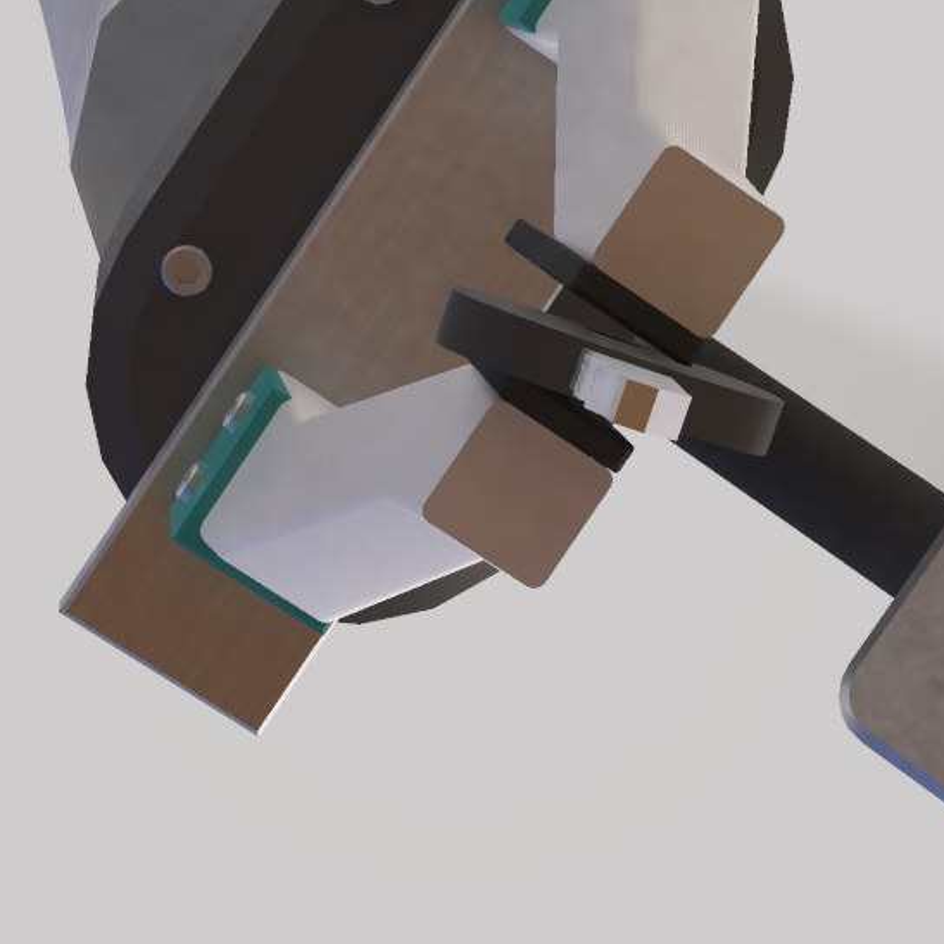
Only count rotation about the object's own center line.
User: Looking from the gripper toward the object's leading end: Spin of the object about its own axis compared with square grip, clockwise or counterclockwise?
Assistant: clockwise

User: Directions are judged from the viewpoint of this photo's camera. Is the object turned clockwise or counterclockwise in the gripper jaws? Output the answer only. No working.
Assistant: counterclockwise

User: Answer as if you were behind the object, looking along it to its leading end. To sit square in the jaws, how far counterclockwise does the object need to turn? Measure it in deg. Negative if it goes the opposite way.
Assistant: 15
